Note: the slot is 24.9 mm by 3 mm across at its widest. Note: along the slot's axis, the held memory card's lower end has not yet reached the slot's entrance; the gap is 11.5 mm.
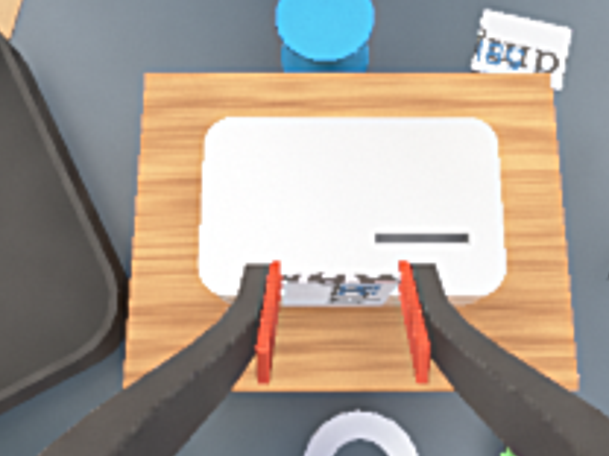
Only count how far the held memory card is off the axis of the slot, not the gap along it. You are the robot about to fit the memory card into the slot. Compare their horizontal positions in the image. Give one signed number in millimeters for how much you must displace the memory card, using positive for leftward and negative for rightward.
-24 mm
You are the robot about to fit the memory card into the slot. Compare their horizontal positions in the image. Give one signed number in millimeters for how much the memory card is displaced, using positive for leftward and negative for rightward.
+24 mm
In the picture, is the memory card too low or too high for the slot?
It's too low in the picture.
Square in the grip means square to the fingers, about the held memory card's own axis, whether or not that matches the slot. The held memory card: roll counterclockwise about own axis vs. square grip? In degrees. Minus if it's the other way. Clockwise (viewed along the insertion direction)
0
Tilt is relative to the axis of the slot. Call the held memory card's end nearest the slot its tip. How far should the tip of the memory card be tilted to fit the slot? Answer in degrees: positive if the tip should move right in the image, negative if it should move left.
+3°
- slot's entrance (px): (422, 238)
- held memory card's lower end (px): (331, 300)
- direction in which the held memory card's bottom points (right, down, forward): [-0.06, 0.30, 0.95]
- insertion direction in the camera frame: [0.00, 0.28, 0.96]
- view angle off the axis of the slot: 13 deg
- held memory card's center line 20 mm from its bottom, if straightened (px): (332, 289)
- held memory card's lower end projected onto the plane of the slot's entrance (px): (331, 306)
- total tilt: 4 deg
